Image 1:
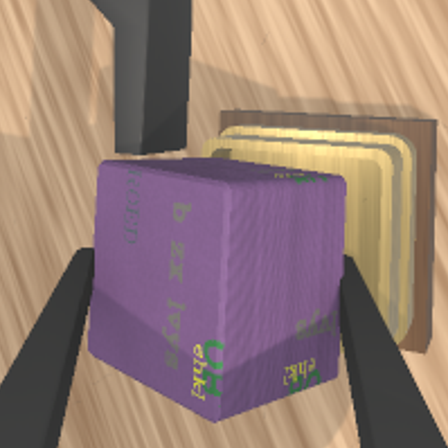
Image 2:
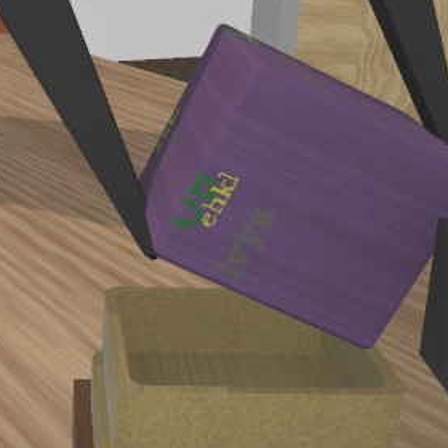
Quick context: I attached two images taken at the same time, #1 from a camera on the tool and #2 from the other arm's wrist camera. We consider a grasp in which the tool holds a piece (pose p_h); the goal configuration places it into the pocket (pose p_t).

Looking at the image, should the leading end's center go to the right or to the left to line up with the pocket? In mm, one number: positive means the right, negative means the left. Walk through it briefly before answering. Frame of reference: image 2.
Leading end at [244, 260], pocket at [239, 334]
Gap along the axis ≈ 13.2 mm
Pushed straight in, it lands at [238, 333]
Its miss has a component of 1.6 px to the left
Scale that way ≈ 5.94 px/mm
Offset = 1.6 / 5.94 = 0.3 mm
Answer: +0.3

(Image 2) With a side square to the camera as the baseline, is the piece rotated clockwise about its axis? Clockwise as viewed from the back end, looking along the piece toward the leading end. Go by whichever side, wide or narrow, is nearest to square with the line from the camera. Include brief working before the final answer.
Across its leading end, its midline runs from [146, 216] to [338, 303]
Square to the camera, that would run from [149, 207] to [341, 315]
So it's rolled about 19° anticlockwise
Answer: No

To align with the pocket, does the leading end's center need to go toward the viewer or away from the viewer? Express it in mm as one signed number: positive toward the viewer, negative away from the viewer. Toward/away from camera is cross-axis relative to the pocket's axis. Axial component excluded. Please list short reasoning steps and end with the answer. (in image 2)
Image 2: leading end at [244, 260], pocket at [239, 334]
Image 1: leading end at [270, 257], pocket at [289, 242]
Let g be the gap along the axis, d the offset away from image 2's camera, and s the offset to the right in image 2
s ≈ -0.3 mm
In image 2 it looks 12.3 mm out along the axis: 0.92 g + 0.39 d = 12.3
In image 1 it looks 0.4 mm across the axis (down is positive): 0.66 d - 0.76 s = 0.4
Solving: g = 13.3 mm, d = 0.3 mm
Answer: +0.3

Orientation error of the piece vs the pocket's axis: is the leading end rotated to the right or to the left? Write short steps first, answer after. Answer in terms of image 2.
Leading end at [244, 260]
30 mm back along its center line: [337, 98]
If it were straight, that would be at [259, 79]
The difference has a component of 79.8 px to the right
At about 6.54 px/mm, that's 79.8 / 6.54 = 12.2 mm
Its back end leans asin(12.2 / 30) = 24° that way, so its leading end points to the left
Answer: Left
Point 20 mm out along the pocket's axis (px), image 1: [258, 263]
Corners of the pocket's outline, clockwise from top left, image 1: [210, 147], [381, 159], [377, 349], [205, 317]
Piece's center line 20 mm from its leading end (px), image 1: [197, 269]
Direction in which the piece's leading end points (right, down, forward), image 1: [0.74, 0.07, 0.67]
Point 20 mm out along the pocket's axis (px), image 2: [249, 222]
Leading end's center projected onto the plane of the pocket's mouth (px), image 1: [290, 244]

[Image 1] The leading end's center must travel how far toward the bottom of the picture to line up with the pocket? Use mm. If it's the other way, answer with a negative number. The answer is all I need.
-0.3
